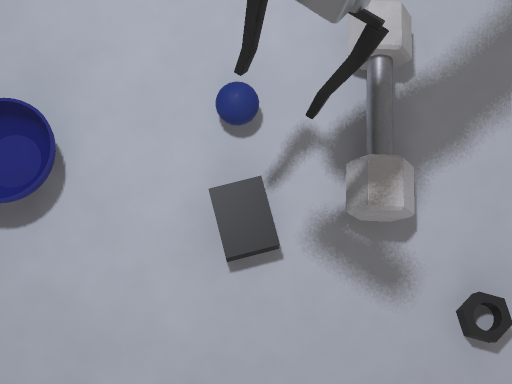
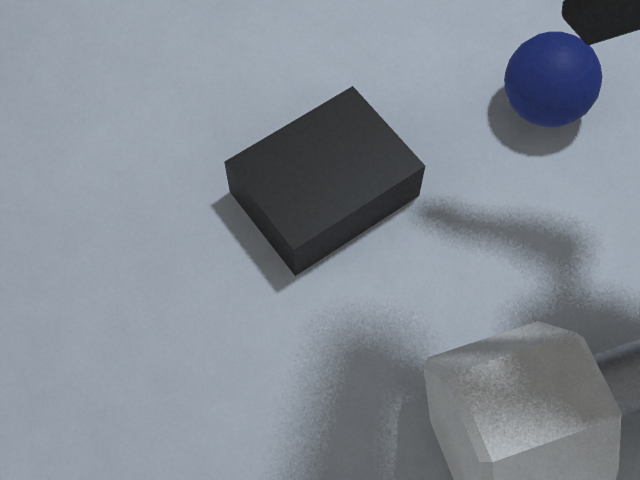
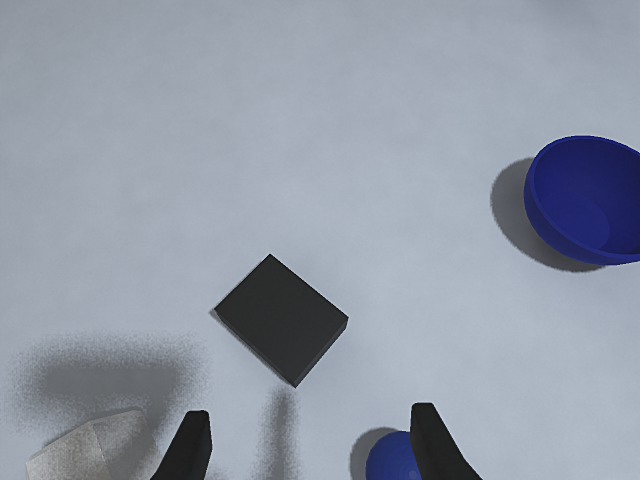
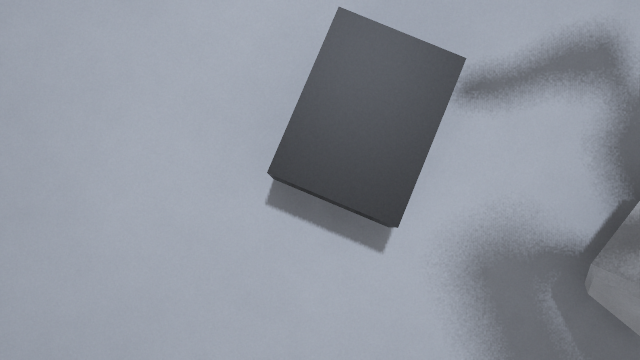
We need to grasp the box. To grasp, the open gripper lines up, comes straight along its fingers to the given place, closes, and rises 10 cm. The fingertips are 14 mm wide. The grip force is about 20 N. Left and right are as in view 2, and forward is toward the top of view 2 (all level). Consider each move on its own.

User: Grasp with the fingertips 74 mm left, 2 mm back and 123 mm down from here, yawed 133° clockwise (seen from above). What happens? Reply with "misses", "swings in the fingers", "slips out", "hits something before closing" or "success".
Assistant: success

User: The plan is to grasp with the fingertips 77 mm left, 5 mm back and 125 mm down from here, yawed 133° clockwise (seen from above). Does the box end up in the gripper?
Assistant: Yes

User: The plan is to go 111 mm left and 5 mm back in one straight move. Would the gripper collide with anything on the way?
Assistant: No.

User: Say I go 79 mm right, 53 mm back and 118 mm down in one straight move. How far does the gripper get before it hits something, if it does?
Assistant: About 127 mm

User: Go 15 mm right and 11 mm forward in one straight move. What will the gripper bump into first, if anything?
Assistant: Nothing

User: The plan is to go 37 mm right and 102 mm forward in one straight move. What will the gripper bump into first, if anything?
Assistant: Nothing
